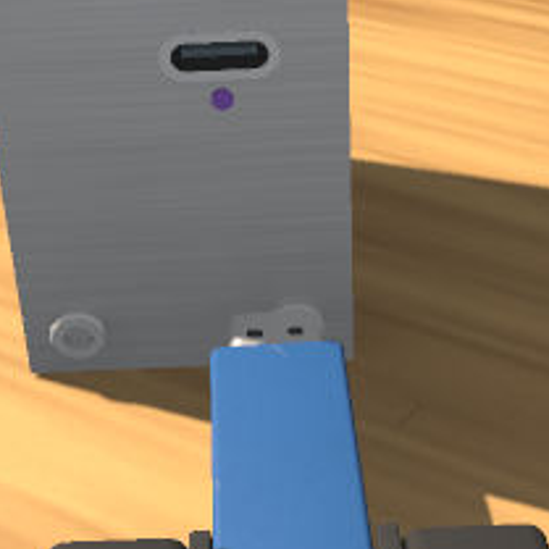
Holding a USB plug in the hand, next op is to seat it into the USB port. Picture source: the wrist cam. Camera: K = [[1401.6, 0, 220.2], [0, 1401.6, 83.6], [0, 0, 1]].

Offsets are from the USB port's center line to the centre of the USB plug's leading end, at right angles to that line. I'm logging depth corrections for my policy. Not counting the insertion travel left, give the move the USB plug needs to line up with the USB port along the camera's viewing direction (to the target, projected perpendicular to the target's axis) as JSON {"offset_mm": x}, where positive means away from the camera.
{"offset_mm": -25.1}
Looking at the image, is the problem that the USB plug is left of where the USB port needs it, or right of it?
It's right of it.
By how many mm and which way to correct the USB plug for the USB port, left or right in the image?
4.4 mm left
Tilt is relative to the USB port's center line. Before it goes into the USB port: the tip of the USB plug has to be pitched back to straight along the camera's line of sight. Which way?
Toward the lens
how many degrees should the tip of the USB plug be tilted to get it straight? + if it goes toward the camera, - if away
+1.9°
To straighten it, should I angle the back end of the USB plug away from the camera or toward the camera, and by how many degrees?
Away from the camera, 1.9 degrees
